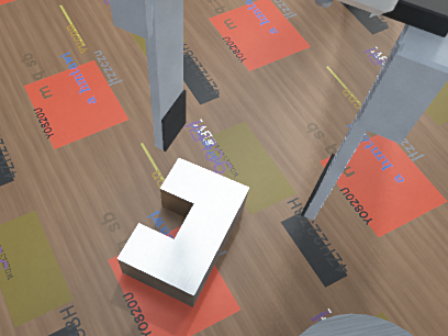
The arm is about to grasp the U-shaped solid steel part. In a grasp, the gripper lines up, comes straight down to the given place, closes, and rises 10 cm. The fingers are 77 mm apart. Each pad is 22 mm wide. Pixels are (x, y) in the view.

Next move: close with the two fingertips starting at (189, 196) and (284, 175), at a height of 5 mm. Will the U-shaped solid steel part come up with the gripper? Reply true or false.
false
